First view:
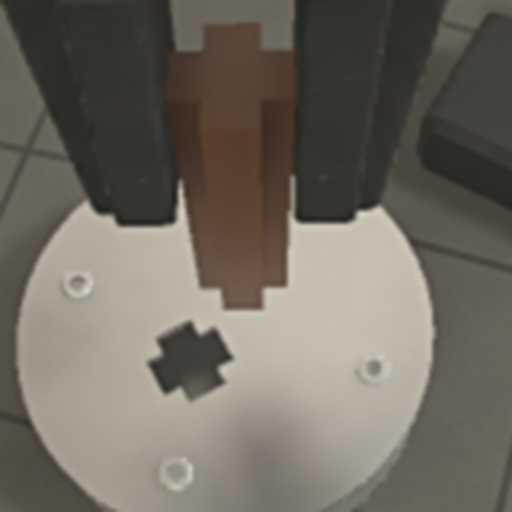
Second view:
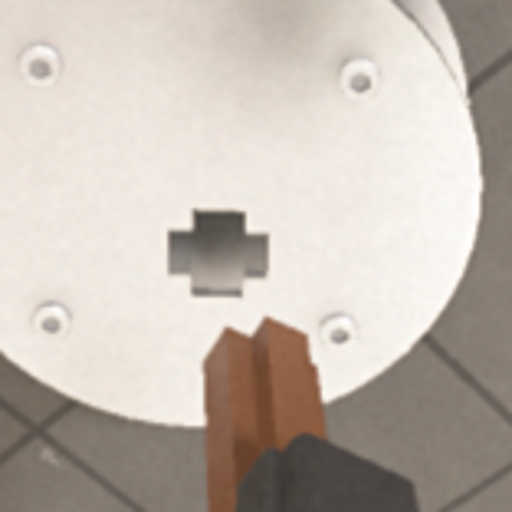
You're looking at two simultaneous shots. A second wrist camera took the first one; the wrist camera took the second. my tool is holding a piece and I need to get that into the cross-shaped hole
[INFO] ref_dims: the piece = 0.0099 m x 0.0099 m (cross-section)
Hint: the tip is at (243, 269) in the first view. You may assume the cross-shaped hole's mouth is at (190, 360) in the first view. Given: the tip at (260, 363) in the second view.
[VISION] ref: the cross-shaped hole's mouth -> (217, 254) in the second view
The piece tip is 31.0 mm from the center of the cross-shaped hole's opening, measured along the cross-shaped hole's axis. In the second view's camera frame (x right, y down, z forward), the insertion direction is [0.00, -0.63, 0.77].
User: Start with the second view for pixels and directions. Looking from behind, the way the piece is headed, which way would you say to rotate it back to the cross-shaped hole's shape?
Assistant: Counterclockwise.
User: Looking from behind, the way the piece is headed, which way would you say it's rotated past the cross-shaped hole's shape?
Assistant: Clockwise.
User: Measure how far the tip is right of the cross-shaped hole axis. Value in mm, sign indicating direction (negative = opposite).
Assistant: 4.7
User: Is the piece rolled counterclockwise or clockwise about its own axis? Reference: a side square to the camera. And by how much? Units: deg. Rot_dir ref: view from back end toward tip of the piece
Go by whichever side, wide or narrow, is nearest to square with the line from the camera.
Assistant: clockwise, 33°
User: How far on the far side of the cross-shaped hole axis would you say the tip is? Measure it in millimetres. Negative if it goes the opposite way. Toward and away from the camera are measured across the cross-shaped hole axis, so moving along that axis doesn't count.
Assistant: -8.0
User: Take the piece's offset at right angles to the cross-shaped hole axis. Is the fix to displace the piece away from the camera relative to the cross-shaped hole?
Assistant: Yes
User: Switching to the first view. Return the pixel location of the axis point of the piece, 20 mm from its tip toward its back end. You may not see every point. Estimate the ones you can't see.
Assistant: (238, 193)
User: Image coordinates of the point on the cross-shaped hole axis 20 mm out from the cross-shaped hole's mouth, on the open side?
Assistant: (173, 306)
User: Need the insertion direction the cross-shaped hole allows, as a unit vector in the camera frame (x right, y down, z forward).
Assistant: [-0.04, 0.23, 0.97]
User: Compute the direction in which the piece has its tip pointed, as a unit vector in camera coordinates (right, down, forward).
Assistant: [-0.07, 0.18, 0.98]
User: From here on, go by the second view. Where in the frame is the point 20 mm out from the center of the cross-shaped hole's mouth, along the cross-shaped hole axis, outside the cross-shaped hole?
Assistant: (212, 361)
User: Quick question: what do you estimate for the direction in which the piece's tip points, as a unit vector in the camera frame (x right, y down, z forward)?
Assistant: [-0.06, -0.63, 0.77]
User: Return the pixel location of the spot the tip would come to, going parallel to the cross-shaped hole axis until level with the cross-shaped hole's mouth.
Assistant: (263, 191)
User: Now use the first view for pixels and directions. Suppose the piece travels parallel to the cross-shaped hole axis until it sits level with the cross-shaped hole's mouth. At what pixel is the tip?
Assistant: (255, 361)
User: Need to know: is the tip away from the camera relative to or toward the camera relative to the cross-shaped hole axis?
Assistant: toward
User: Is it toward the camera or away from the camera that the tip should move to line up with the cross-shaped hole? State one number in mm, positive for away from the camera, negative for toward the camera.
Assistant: 2.3
